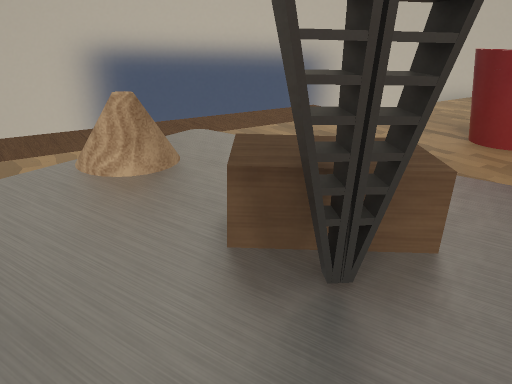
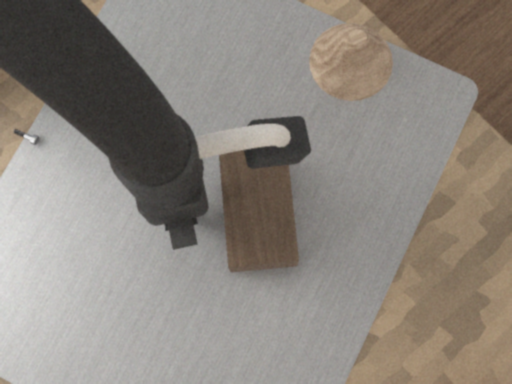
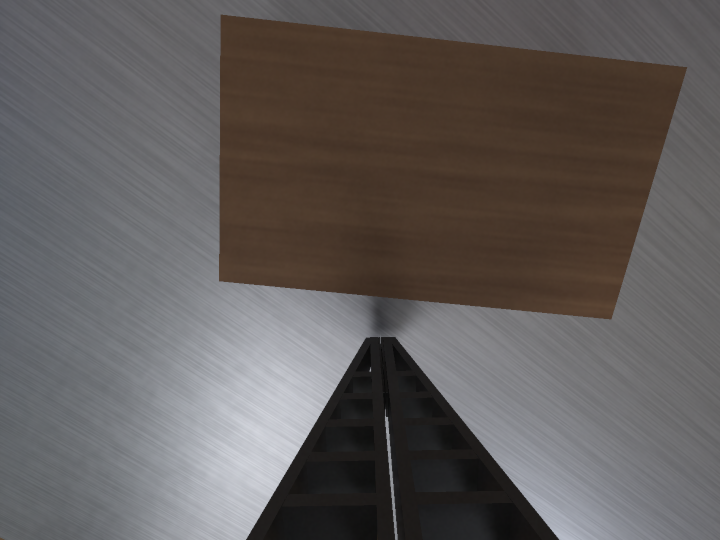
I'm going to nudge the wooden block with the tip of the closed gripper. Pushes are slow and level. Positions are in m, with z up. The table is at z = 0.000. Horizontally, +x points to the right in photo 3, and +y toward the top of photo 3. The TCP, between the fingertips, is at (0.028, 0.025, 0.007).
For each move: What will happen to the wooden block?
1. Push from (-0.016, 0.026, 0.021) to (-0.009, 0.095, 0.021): It slides, and turns clockwise by about 30° (seen from above).
